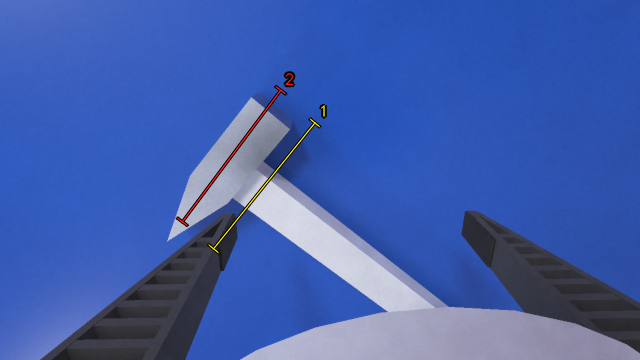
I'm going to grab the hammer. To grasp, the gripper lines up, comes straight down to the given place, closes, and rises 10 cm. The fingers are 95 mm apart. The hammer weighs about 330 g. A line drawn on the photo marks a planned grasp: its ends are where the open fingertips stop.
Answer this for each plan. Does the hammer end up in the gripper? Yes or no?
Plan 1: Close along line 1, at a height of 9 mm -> Yes
